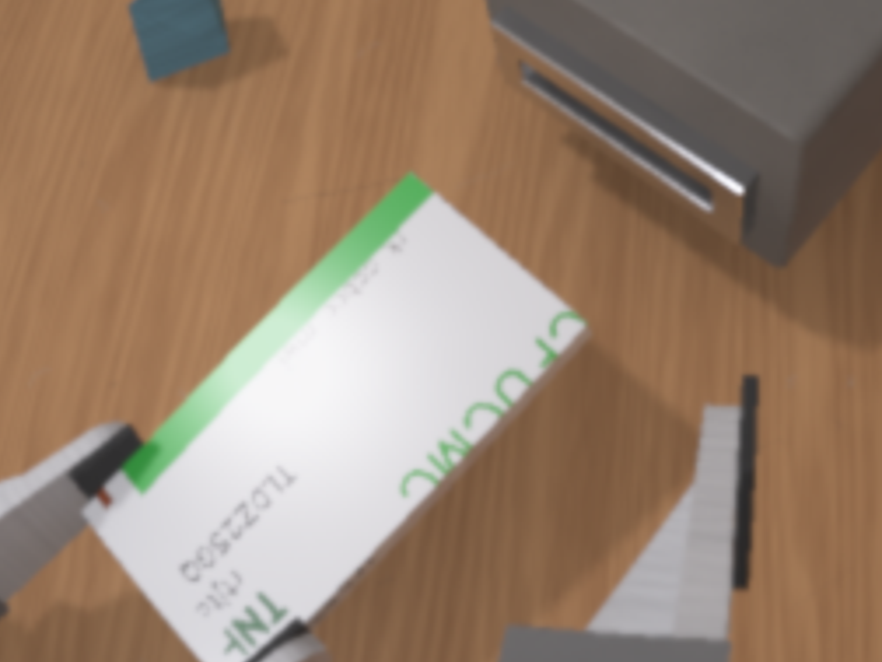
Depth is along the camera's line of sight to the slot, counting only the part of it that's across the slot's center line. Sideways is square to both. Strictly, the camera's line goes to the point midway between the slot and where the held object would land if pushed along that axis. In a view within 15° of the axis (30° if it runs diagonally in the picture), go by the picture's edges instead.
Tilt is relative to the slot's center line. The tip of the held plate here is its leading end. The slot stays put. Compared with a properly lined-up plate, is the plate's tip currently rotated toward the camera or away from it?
The tip is rotated 6.7° toward the camera.
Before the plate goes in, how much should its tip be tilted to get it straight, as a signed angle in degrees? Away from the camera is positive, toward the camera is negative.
+6.7°
